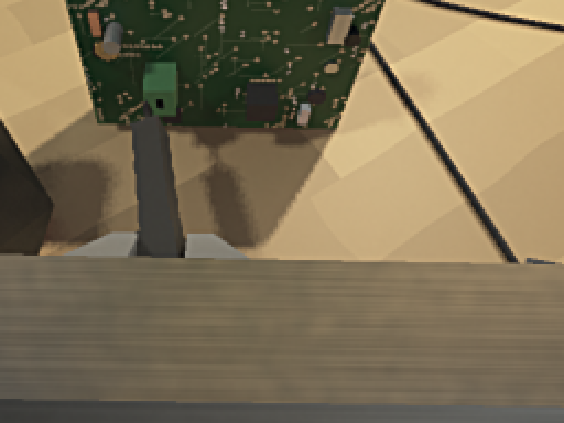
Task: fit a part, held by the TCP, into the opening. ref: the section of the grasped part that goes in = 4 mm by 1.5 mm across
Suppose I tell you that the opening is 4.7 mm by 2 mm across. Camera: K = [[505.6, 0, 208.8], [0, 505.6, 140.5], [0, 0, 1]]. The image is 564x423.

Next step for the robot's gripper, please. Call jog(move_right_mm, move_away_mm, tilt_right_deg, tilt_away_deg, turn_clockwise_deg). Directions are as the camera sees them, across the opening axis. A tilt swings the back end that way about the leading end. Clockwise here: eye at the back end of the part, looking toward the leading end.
jog(3.4, 2.0, -8, 9, 18)

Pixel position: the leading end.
(147, 105)

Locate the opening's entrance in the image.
(159, 104)

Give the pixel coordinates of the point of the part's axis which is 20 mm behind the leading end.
(153, 160)

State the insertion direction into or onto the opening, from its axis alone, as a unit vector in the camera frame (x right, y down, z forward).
[0.01, -0.82, 0.58]

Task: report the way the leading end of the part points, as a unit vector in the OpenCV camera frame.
[-0.16, -0.73, 0.67]

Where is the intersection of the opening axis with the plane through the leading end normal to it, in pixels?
(159, 111)

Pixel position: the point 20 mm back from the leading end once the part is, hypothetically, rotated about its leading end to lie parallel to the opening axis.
(140, 167)

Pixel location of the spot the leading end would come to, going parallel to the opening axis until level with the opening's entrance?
(148, 98)

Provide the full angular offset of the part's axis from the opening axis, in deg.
12

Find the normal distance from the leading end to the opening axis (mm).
4.0
